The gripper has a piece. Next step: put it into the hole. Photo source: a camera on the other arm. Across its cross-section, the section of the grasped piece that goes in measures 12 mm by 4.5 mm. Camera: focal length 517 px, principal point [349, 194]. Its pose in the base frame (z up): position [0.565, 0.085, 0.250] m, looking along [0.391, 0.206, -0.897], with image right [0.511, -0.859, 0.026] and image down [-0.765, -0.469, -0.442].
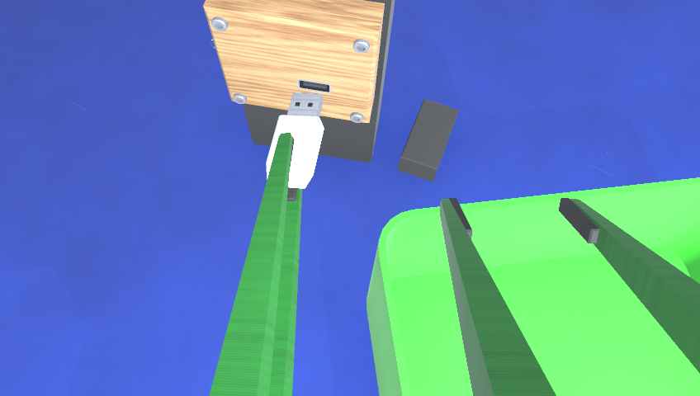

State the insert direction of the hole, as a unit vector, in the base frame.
[0.94, 0.35, 0.00]
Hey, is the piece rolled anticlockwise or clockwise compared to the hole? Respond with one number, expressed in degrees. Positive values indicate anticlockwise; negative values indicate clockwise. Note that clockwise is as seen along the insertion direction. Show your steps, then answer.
Across its tip, its midline runs from [294, 95] to [322, 96]
Matched to the hole, that would run from [293, 93] to [323, 98]
So it's rolled about 12° anticlockwise
Answer: 12
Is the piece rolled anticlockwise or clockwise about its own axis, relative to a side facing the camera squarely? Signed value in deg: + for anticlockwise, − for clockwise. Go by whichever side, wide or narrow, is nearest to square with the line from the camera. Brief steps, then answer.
Across its tip, its midline runs from [294, 95] to [322, 96]
Square to the camera, that would run from [293, 92] to [322, 100]
So it's rolled about 23° anticlockwise
Answer: 23
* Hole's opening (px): [314, 86]
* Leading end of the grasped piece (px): [308, 96]
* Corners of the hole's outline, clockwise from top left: [299, 80], [329, 84], [329, 92], [299, 87]
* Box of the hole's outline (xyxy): [299, 80, 329, 92]
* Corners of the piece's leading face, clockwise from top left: [292, 92], [321, 93], [323, 99], [295, 98]
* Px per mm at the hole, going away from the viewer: 1.5
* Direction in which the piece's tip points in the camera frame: [0.18, -0.90, 0.40]
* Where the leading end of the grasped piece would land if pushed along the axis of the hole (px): [311, 85]
